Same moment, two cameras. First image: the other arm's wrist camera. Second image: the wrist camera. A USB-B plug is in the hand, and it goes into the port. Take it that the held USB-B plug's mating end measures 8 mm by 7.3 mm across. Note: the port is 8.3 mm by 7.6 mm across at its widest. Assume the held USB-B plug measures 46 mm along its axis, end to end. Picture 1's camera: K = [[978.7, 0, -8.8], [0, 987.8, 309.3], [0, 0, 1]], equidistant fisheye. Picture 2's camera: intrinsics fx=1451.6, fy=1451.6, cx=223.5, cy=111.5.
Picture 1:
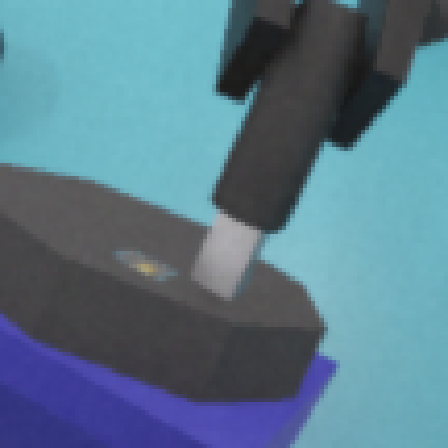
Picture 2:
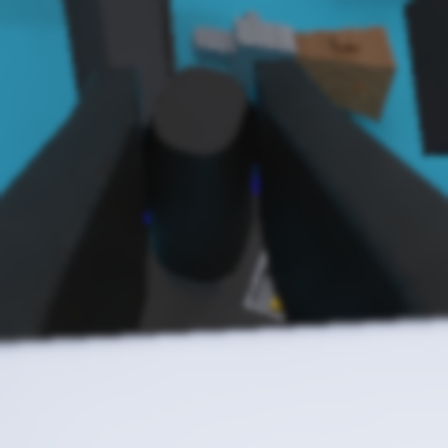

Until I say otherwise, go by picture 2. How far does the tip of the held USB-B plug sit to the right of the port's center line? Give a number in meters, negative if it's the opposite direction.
-0.0113

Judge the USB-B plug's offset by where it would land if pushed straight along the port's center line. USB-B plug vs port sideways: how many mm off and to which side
11.3 mm, left

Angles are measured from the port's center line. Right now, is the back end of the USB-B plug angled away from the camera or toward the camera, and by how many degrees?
Away from the camera, 3 degrees

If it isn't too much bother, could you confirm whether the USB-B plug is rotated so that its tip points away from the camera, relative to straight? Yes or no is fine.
No

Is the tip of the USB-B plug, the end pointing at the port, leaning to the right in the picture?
Yes

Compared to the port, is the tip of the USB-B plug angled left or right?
Right.

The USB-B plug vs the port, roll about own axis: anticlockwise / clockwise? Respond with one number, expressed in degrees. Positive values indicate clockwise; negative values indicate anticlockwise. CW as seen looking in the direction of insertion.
-2

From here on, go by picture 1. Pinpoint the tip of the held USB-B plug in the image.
[215, 286]

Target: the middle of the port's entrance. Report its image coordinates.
[144, 264]

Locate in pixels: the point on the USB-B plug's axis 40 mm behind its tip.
[322, 41]

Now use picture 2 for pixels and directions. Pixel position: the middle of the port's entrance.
[286, 285]

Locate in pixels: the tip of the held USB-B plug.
[203, 268]

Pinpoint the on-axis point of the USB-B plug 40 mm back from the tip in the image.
[200, 135]

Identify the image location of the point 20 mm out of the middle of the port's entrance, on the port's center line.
[296, 235]

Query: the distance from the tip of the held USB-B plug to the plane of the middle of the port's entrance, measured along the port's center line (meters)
0.0014 m

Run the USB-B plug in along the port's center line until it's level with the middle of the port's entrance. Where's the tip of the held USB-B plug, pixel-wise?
[202, 272]

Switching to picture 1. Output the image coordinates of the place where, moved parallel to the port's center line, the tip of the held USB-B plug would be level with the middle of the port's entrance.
[211, 294]
